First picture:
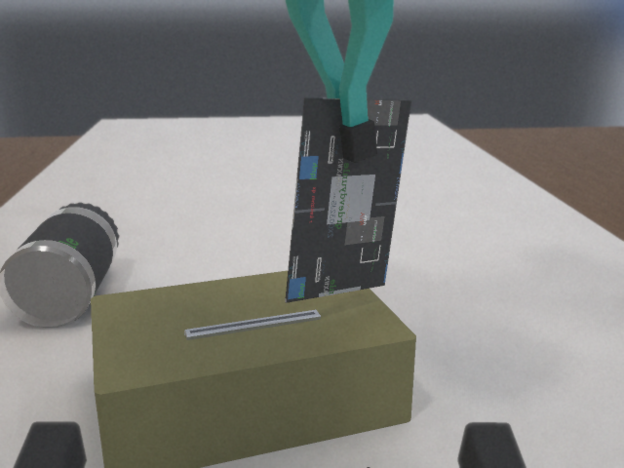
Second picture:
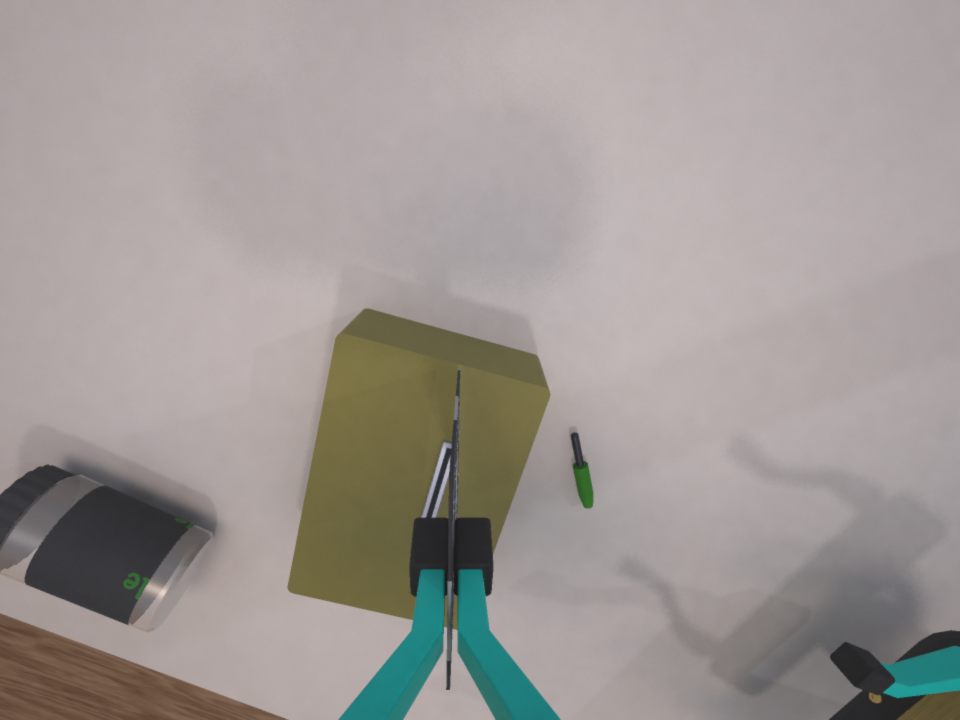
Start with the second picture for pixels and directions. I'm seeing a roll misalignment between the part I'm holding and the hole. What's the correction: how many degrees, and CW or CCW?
14° CW
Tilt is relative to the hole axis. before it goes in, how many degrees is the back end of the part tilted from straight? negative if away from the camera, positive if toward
+6°
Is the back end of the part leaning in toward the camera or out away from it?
toward
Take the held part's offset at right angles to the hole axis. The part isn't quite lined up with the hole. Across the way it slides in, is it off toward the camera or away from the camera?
toward
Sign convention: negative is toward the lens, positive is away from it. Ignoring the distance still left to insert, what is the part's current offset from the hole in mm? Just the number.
-37.4
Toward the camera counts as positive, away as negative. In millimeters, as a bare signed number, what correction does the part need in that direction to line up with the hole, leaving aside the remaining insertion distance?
-37.4
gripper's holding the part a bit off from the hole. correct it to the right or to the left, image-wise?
to the left
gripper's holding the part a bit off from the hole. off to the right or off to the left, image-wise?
to the right
